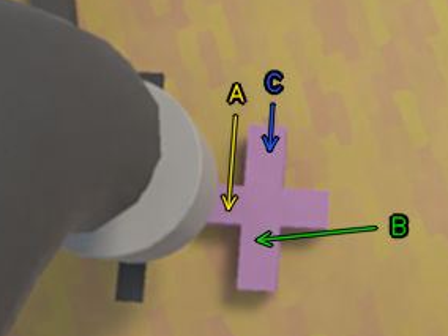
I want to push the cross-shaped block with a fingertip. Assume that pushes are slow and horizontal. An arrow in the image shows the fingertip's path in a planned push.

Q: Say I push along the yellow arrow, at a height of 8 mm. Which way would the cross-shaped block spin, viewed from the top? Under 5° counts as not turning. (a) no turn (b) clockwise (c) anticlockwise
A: c
